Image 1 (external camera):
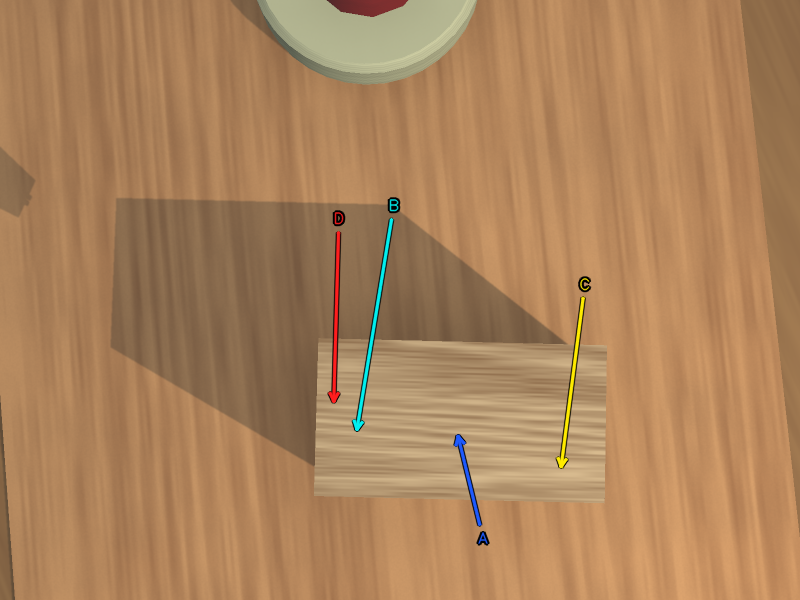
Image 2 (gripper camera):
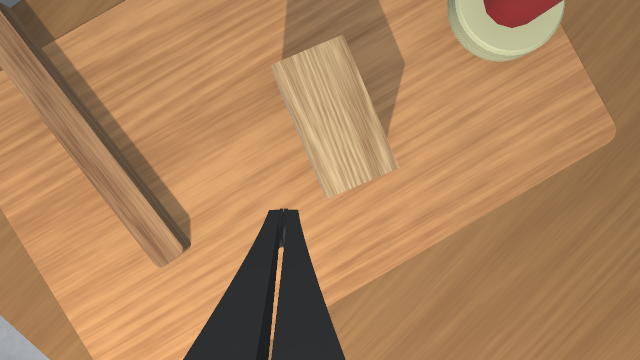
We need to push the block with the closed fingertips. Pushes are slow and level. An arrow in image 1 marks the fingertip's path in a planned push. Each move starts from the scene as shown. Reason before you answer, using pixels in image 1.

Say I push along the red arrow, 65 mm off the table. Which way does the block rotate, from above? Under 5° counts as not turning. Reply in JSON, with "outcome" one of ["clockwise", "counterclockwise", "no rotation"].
Center of mass: [455, 415]
Path: [338, 232] to [333, 401]
Looking along the push, its line passes 42 mm right of the center of mass.
Pushing on the right turns it counterclockwise.
Answer: {"outcome": "counterclockwise"}

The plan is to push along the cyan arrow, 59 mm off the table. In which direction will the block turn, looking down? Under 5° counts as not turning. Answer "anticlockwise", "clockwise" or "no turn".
Center of mass: [455, 415]
Path: [391, 219] to [357, 429]
Looking along the push, its line passes 33 mm right of the center of mass.
Pushing on the right turns it counterclockwise.
Answer: anticlockwise
